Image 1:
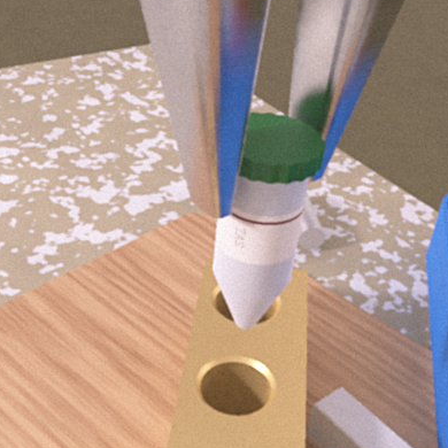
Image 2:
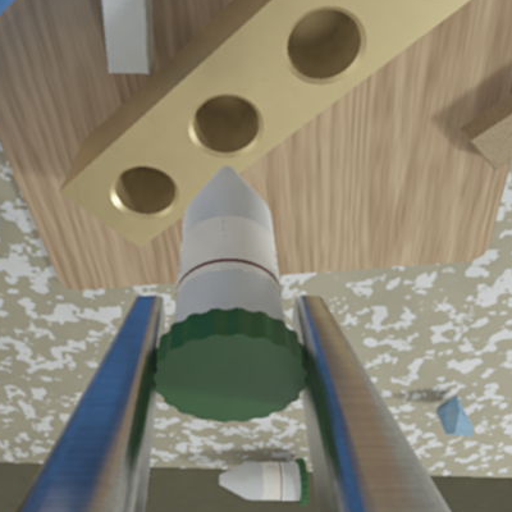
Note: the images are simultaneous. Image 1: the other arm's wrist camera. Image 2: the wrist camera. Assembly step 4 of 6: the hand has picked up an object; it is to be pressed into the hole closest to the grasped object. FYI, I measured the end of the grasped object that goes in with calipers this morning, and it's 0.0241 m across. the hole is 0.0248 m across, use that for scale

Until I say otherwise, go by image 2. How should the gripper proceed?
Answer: It's lined up and straight, so guide it straight in.
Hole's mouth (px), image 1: [236, 384]
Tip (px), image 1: [245, 322]
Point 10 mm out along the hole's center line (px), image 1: [239, 364]
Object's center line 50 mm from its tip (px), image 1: [263, 192]
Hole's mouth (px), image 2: [226, 127]
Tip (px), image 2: [226, 173]
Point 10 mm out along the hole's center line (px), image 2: [226, 142]
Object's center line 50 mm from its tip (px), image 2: [228, 306]
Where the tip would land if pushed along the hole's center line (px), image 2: [225, 127]
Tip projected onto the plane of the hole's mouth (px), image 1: [236, 384]
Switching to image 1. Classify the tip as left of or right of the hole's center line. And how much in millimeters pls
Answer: Right, 0.2 mm
